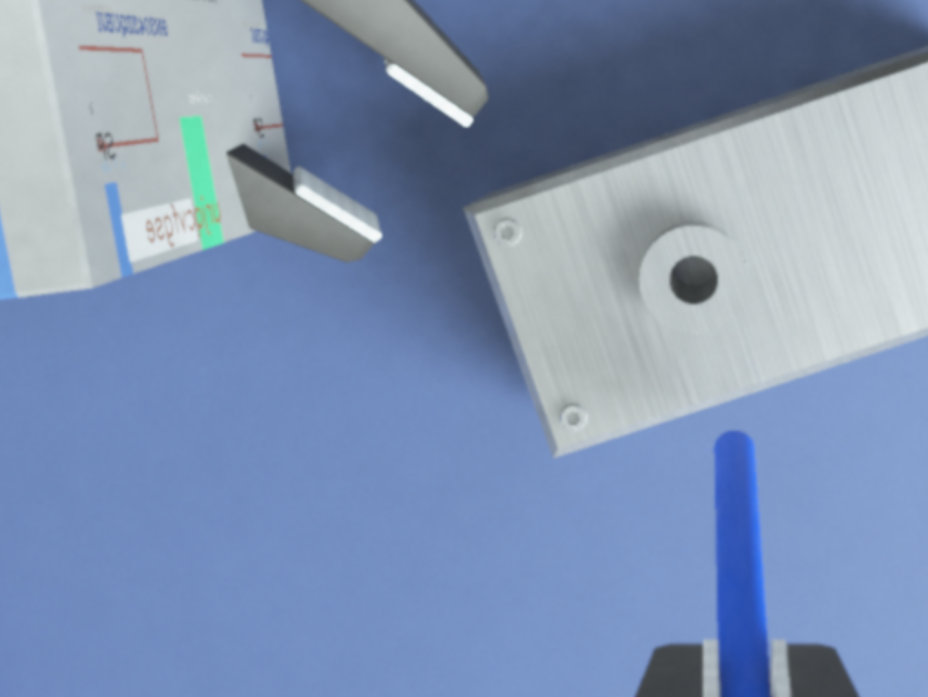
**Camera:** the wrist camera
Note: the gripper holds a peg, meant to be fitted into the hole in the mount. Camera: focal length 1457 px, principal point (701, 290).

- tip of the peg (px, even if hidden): (734, 445)
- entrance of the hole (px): (693, 280)
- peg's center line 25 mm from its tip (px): (738, 538)
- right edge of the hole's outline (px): (718, 280)
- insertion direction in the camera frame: [0.00, -0.15, 0.99]
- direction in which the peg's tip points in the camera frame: [0.00, -0.38, 0.93]

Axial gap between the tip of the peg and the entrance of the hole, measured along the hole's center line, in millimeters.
Unclear when looking along the axis: about 0 to 14 mm. A look from the side would help.
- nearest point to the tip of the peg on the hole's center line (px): (693, 286)

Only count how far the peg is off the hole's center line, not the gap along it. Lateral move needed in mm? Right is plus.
-5.9 mm

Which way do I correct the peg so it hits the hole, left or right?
left

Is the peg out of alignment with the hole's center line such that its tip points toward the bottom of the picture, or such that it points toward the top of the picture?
up

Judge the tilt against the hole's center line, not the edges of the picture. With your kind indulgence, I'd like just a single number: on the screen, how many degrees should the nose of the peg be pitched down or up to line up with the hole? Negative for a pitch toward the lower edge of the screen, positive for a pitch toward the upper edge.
-14°

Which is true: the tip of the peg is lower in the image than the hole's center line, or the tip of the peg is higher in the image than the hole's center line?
lower
